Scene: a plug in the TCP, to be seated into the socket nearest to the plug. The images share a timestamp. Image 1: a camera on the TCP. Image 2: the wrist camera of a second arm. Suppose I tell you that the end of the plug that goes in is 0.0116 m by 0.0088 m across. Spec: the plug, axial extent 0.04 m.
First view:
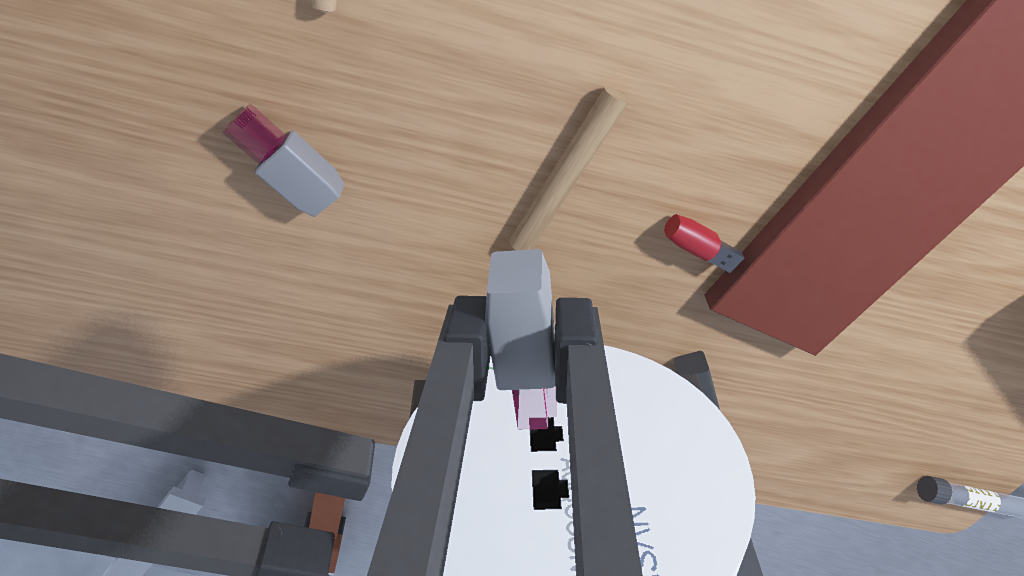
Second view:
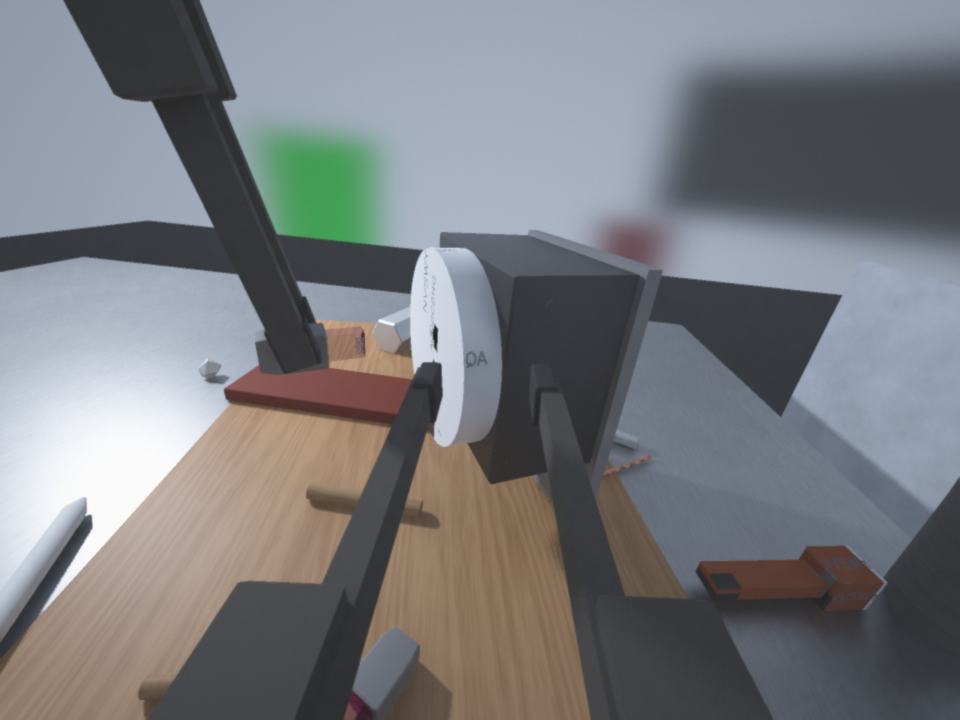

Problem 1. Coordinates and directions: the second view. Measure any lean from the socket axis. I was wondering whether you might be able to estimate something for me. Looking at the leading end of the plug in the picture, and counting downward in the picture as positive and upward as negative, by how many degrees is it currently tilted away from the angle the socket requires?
-2°
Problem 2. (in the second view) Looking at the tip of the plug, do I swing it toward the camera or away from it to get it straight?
Toward
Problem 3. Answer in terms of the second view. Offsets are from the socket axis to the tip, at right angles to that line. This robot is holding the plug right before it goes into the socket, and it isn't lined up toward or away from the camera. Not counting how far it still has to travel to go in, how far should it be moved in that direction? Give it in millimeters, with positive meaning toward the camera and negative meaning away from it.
-4 mm
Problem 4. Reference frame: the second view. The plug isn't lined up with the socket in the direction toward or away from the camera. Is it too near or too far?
Too near
